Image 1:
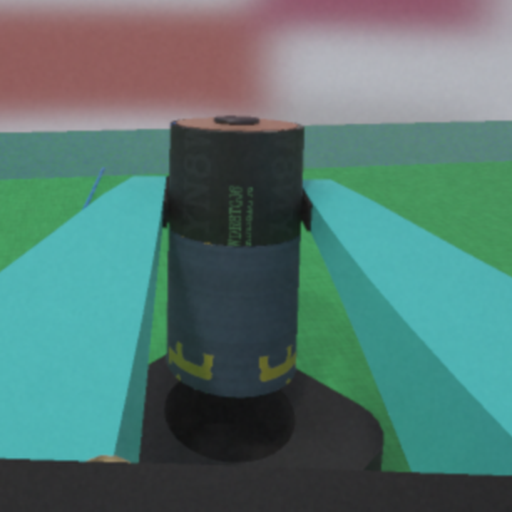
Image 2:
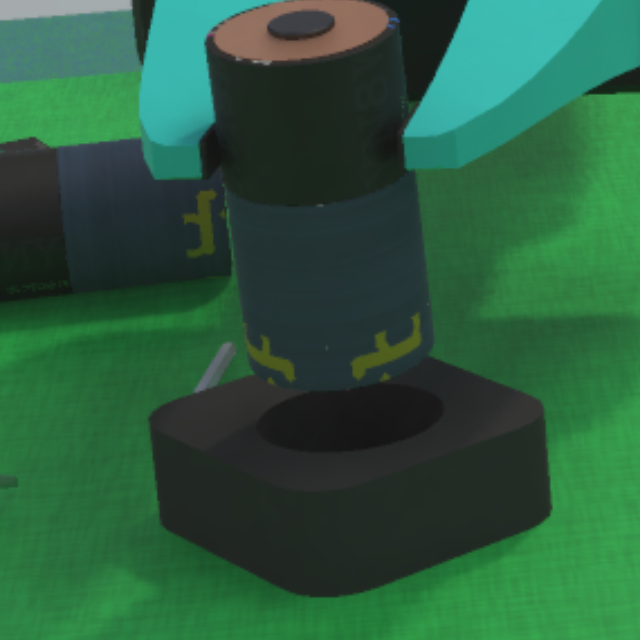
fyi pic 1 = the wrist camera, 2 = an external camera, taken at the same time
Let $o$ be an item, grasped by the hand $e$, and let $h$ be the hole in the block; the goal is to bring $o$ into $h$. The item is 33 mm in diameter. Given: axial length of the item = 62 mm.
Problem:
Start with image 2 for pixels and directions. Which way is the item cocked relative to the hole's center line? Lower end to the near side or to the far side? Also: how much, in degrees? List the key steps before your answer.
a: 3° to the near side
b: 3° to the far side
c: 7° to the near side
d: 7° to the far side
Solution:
If it were straight, the item would be seen about 71° from end-on
It's seen about 64° from end-on
Its rear end leans 71 - 64 = 7° to the near side, so its lower end points to the far side
So: d
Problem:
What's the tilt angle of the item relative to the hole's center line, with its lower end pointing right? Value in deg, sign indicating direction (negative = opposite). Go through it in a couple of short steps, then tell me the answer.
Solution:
Lower end at (342, 350)
50 mm back along its center line: (309, 88)
If it were straight, that would be at (315, 78)
The difference has a component of 7.6 px left
At about 5.85 px/mm, that's 7.6 / 5.85 = 1.3 mm
Its rear end leans asin(1.3 / 50) = 1° that way, so its lower end points right
So: 1
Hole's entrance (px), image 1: (229, 409)
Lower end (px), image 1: (230, 360)
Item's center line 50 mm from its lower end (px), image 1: (235, 167)
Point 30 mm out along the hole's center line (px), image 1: (232, 303)
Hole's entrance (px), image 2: (350, 416)
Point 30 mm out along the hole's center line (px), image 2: (335, 257)
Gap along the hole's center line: 13.2 mm
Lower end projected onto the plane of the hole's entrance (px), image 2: (348, 419)
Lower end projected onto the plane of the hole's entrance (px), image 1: (228, 405)
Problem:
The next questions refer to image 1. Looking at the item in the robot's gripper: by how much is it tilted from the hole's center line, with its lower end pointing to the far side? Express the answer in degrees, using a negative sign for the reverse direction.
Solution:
-6
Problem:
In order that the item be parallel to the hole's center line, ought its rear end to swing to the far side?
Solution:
No
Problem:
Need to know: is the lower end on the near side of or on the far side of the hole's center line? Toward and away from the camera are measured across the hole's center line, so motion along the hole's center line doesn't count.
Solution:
Far side
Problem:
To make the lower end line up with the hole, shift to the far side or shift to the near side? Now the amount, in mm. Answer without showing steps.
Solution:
Near side, 1.5 mm
